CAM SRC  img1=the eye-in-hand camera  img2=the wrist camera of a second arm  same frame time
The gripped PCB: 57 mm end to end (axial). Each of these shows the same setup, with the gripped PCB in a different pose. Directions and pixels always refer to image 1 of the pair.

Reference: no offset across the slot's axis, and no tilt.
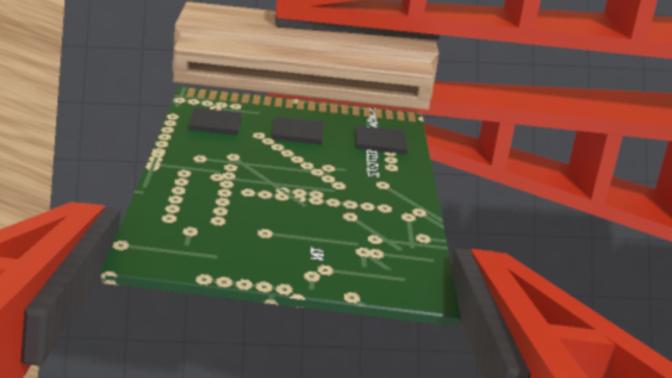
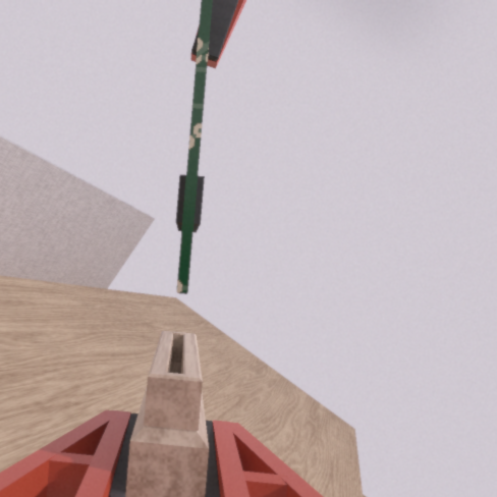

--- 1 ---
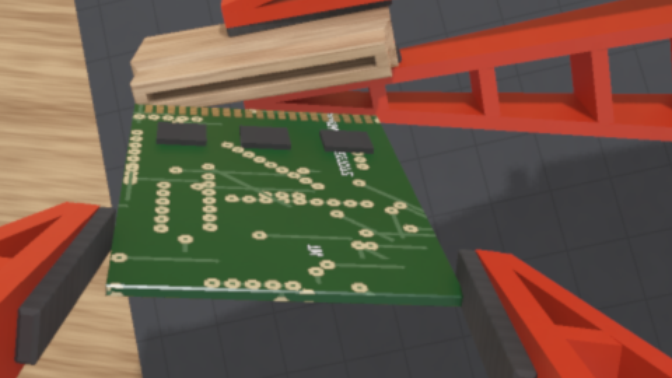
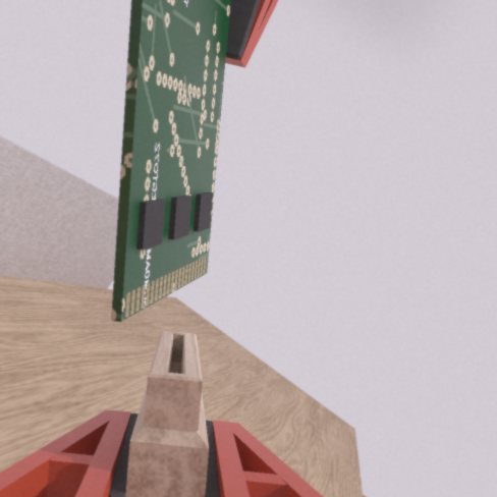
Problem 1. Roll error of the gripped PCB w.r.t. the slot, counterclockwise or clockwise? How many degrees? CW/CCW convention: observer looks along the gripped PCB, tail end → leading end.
clockwise, 17 deg

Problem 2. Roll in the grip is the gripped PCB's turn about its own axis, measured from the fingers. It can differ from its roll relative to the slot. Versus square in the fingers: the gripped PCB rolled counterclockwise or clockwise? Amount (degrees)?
0 deg

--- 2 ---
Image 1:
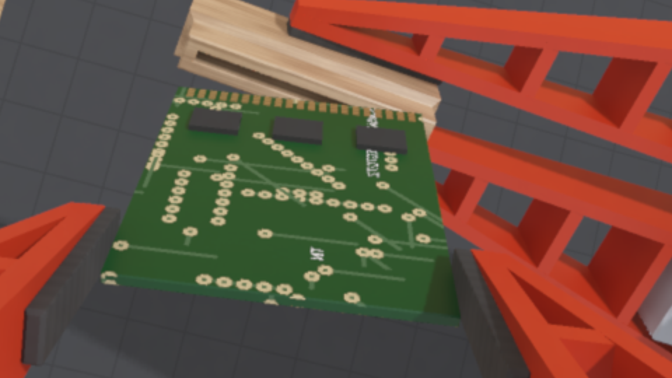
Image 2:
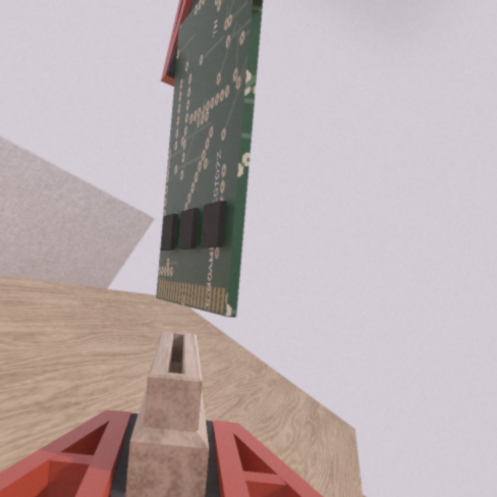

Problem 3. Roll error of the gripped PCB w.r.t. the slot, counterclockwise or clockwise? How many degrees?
counterclockwise, 15 deg

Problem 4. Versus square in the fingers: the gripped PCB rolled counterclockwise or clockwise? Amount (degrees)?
0 deg

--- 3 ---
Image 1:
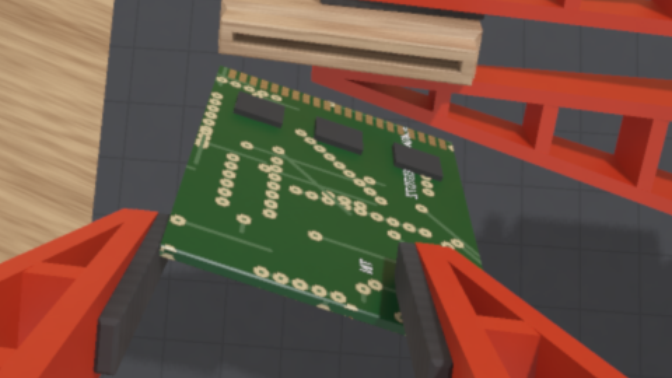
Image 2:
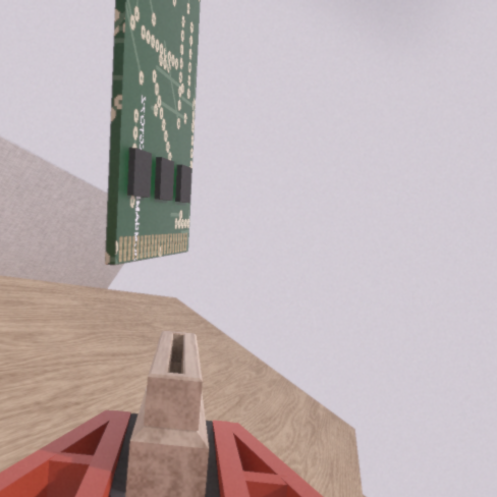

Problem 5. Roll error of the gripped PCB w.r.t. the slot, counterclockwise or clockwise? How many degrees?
clockwise, 13 deg

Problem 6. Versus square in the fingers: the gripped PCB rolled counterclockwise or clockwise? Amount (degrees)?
clockwise, 13 deg
